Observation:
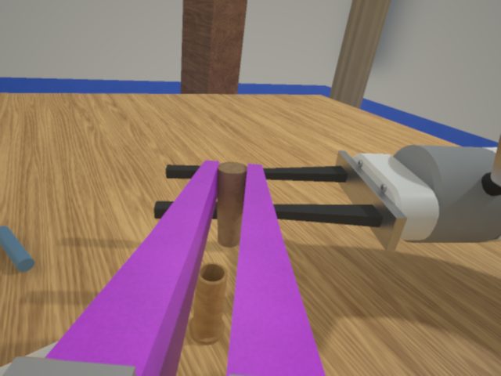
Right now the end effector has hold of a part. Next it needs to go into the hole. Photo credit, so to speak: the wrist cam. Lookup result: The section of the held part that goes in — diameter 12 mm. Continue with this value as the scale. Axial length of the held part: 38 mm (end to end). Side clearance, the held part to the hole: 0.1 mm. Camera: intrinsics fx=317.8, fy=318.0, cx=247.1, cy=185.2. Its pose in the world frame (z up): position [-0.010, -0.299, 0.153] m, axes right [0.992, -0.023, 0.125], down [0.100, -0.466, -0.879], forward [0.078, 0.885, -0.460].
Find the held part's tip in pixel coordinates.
(228, 240)
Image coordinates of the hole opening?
(212, 272)
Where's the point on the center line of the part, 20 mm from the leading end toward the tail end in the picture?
(230, 203)
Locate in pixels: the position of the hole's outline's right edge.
(224, 273)
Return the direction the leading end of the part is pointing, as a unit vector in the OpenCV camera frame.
[-0.07, 0.90, 0.44]
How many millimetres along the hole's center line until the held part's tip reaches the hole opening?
18.2 mm
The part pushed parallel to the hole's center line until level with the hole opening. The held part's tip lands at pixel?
(225, 269)
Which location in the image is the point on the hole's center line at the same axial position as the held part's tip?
(215, 243)
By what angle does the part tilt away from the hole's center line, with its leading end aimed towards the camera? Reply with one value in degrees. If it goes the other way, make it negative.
1
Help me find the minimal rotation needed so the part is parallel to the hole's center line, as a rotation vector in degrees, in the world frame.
[2, 3, 0]
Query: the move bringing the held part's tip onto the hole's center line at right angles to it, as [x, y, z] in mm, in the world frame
[-6.3, -2.9, 0.0]
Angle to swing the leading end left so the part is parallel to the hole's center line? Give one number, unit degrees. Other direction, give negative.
3
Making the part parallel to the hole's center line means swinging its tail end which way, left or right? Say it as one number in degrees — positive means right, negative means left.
3
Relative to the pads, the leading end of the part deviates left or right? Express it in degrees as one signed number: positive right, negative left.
0
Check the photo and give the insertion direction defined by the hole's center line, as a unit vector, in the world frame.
[0.00, 0.00, -1.00]
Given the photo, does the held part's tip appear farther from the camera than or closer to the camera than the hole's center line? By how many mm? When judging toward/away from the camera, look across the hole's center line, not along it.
3.0 mm farther
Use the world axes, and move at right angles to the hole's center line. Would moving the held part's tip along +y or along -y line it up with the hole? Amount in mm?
2.9 mm -y
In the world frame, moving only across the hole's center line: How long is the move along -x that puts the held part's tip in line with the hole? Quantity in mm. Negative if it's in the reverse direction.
6.3
